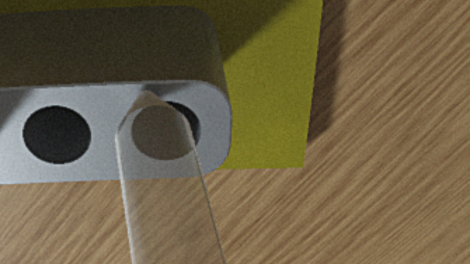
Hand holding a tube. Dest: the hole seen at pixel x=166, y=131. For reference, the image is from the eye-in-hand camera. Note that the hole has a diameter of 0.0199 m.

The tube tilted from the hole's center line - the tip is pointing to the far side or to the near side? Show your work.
Tip at (145, 97)
50 mm back along its center line: (172, 229)
If it were straight, that would be at (144, 213)
The difference has a component of 18.3 px to the far side
At about 3.58 px/mm, that's 18.3 / 3.58 = 5.1 mm
Its tail end leans asin(5.1 / 50) = 6° that way, so its tip points to the near side
=> Near side
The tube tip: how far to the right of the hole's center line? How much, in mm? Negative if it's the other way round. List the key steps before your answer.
Tip at (145, 97), hole at (166, 131)
Gap along the axis ≈ 0.5 mm
Pushed straight in, it lands at (145, 96)
Its miss has a component of 20.2 px left
Scale that way ≈ 3.61 px/mm
Offset = 20.2 / 3.61 = 5.6 mm
=> -5.6
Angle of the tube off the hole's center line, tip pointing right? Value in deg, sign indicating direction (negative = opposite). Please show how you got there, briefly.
Tip at (145, 97)
50 mm back along its center line: (172, 229)
If it were straight, that would be at (144, 213)
The difference has a component of 26.8 px right
At about 4.65 px/mm, that's 26.8 / 4.65 = 5.8 mm
Its tail end leans asin(5.8 / 50) = 7° that way, so its tip points left
=> -7
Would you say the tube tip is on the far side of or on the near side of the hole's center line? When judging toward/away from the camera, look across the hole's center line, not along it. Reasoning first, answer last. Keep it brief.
Tip at (145, 97), hole at (166, 131)
Gap along the axis ≈ 0.5 mm
Pushed straight in, it lands at (145, 96)
Its miss has a component of 35.6 px to the near side
Scale that way ≈ 3.09 px/mm
Offset = 35.6 / 3.09 = 11.5 mm
=> Near side
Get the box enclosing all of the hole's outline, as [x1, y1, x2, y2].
[131, 101, 201, 160]
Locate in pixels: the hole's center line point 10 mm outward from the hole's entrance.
(167, 151)
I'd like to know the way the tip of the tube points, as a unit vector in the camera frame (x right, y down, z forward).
[-0.19, -0.73, 0.66]
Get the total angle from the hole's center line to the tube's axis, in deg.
9°
